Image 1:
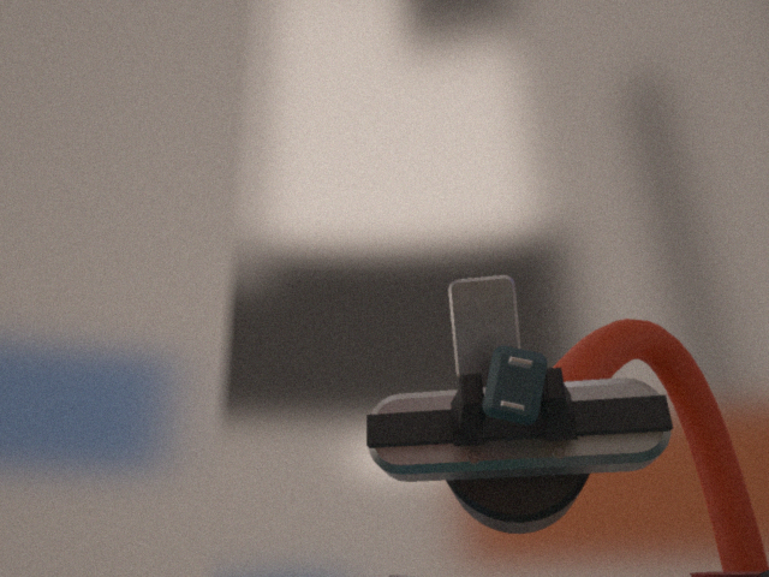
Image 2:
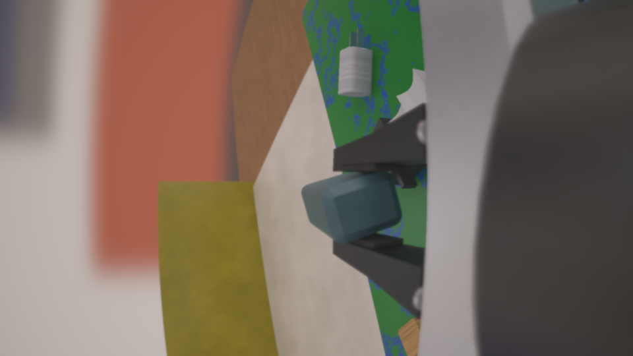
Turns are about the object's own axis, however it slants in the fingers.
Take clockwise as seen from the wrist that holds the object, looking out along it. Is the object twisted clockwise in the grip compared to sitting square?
No
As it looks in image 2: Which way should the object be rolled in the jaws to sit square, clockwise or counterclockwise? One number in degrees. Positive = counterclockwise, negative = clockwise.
-17
